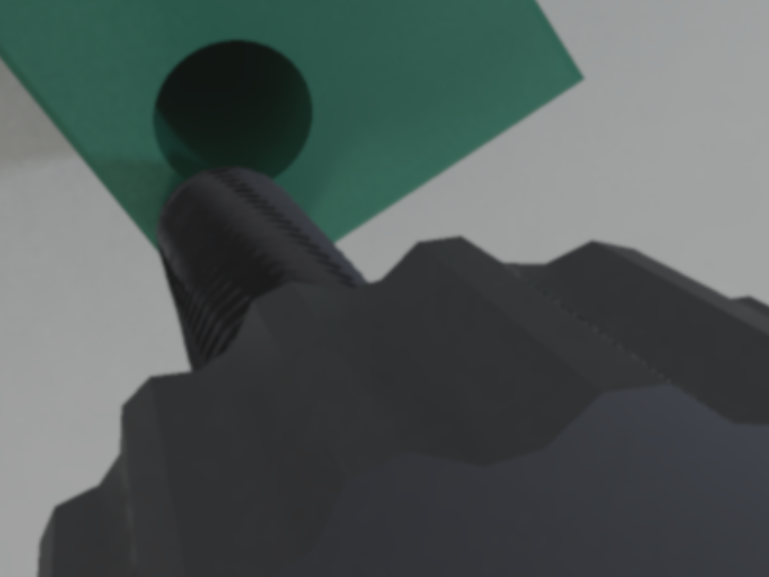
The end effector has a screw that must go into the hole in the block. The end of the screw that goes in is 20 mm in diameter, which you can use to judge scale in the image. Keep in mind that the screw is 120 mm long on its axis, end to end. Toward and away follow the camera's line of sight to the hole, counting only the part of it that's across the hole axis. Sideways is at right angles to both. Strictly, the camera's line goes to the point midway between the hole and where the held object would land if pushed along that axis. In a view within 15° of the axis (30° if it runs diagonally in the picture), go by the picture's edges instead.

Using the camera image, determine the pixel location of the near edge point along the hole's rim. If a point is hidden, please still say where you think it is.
(207, 44)

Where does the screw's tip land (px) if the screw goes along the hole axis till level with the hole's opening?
(225, 228)

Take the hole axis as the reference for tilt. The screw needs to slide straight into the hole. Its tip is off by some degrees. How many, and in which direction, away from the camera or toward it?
9.9 degrees, away from the camera.

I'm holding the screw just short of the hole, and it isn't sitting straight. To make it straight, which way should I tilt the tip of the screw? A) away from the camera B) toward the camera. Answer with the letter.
B

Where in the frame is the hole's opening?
(232, 117)

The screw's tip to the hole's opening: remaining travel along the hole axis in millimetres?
1.8 mm

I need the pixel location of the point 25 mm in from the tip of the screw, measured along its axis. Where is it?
(254, 283)

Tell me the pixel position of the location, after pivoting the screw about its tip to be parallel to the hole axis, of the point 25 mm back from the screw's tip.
(253, 320)

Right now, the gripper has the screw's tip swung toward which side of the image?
Left

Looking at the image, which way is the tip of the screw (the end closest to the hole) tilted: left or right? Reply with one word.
left

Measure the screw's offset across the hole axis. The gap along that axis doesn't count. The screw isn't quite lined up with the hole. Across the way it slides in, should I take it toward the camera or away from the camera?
toward

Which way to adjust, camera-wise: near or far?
Near.

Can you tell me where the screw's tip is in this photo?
(226, 234)

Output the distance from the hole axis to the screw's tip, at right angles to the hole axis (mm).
16.3
